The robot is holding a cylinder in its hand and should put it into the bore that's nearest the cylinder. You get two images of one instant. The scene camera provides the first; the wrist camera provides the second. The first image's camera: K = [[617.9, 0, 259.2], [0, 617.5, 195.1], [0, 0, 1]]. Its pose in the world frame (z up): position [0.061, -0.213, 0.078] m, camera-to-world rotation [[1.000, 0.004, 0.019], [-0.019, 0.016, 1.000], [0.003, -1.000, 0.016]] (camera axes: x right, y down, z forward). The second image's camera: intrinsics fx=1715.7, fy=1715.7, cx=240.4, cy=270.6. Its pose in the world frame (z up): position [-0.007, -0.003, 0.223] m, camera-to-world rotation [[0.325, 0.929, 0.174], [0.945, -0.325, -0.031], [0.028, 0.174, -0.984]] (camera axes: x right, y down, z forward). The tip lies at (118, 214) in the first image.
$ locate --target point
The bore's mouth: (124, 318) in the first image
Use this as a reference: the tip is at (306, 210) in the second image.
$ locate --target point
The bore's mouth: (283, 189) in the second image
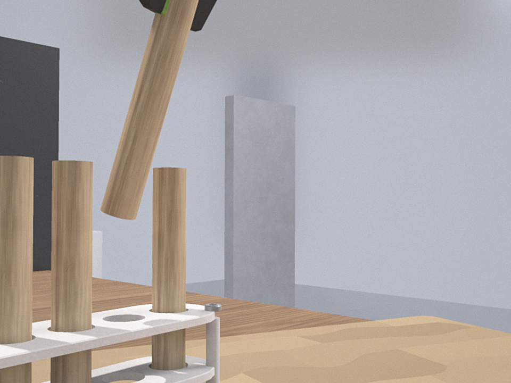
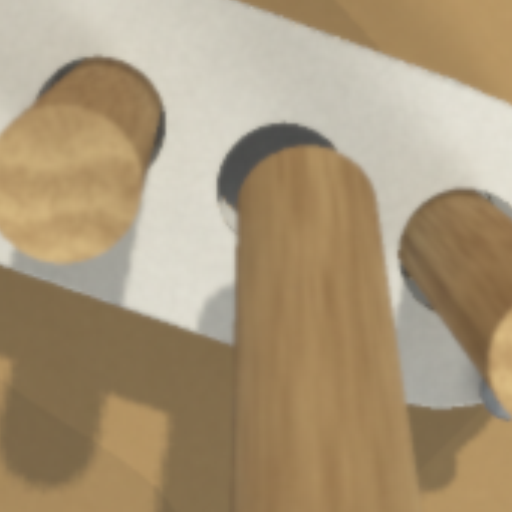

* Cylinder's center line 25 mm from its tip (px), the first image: (138, 144)
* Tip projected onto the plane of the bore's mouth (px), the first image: (117, 317)
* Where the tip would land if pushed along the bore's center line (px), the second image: (285, 164)
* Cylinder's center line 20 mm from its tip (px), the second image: (314, 326)
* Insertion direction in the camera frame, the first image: [0.00, 1.00, -0.02]
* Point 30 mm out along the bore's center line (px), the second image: (300, 231)
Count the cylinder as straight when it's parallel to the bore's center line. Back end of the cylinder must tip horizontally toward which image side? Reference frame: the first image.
Left
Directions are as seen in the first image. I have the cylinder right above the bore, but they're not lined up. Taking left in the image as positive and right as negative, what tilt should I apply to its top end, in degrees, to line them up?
15°
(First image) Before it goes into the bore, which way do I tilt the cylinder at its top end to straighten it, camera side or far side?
Far side
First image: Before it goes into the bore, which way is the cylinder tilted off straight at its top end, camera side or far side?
Camera side
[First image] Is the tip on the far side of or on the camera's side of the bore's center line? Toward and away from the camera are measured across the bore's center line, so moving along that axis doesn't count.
Far side
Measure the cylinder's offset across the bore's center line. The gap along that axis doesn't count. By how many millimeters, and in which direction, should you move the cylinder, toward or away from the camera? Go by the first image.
1.6 mm toward the camera
